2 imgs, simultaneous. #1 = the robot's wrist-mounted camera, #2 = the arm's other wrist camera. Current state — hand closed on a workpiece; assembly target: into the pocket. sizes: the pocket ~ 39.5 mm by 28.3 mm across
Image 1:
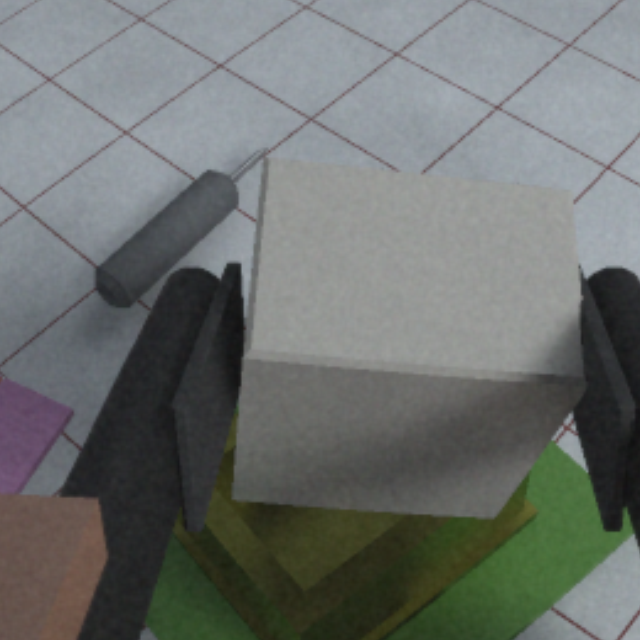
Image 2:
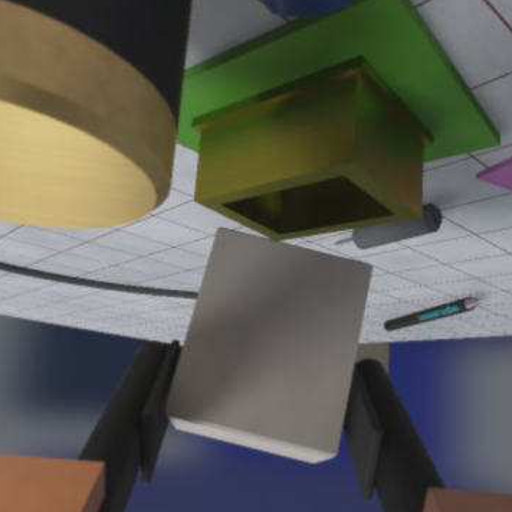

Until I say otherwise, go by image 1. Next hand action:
Swing the workpiece's back end 9° to the left and 8° further from the camera, pivoting on its leading end. Turn it 41° anticlockwise, as seen from its back end. Move the workpiece 3.7 mm to the left and 4.3 mm further from the camera. Then push it straight in.
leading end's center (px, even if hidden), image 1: (366, 427)
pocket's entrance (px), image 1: (345, 461)
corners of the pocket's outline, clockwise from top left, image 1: (199, 469), (381, 345), (491, 449), (304, 591)
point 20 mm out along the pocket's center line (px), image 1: (340, 396)
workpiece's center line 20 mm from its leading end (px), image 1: (386, 368)
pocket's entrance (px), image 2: (307, 209)
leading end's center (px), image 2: (289, 265)
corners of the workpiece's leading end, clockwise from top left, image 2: (221, 226), (369, 263), (347, 298), (221, 267)
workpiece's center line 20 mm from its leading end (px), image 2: (272, 337)
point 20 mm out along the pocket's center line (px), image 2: (302, 280)
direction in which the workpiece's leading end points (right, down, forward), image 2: [0.23, -0.93, 0.30]
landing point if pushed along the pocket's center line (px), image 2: (294, 202)
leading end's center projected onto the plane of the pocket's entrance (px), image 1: (369, 482)
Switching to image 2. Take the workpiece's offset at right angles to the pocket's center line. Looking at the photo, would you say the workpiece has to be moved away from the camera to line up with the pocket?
Yes
